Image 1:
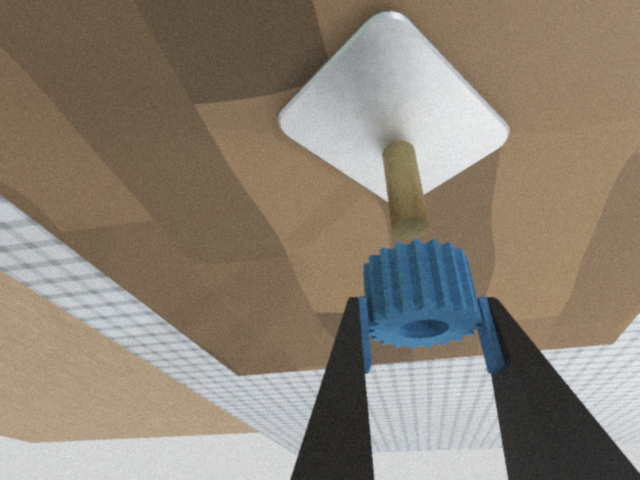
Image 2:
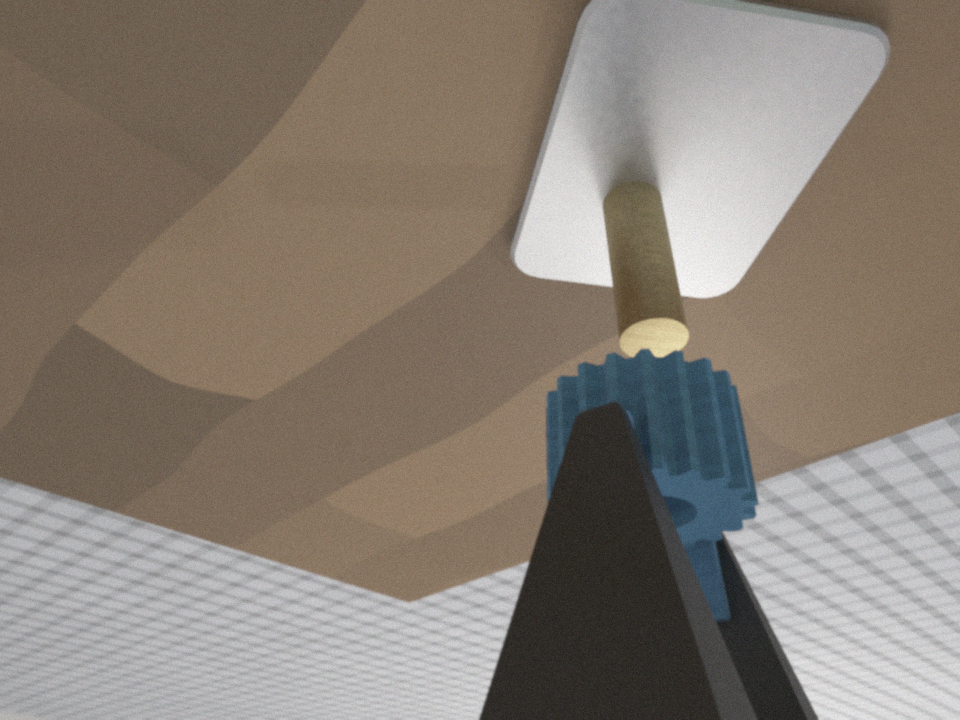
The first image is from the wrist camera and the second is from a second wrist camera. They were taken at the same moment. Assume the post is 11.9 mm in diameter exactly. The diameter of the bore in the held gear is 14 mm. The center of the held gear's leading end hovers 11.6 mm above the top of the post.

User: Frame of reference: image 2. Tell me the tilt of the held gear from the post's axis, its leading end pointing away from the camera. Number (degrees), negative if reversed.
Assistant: -1
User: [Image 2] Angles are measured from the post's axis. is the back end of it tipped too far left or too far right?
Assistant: left
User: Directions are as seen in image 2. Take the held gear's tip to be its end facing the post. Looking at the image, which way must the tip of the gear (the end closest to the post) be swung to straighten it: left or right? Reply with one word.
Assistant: left
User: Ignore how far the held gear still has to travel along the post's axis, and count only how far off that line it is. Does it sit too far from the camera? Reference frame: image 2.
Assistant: Yes.
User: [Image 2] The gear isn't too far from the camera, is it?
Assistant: Yes, it is.
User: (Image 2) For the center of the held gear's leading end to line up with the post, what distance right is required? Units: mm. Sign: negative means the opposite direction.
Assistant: 4.0
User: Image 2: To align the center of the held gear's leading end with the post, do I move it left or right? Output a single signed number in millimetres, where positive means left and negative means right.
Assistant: -4.0
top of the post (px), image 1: [410, 228]
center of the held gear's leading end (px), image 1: [414, 267]
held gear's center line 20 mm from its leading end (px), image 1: [423, 329]
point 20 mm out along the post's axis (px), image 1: [419, 284]
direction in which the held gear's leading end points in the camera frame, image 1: [0.00, -0.83, 0.56]
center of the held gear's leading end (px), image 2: [639, 402]
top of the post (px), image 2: [653, 339]
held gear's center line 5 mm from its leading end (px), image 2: [641, 428]
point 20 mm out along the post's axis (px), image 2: [670, 439]
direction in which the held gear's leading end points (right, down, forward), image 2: [0.04, -0.82, 0.57]
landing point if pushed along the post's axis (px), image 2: [631, 347]
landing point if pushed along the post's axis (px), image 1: [409, 236]
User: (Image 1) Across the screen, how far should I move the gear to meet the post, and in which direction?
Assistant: 0.8 mm to the right
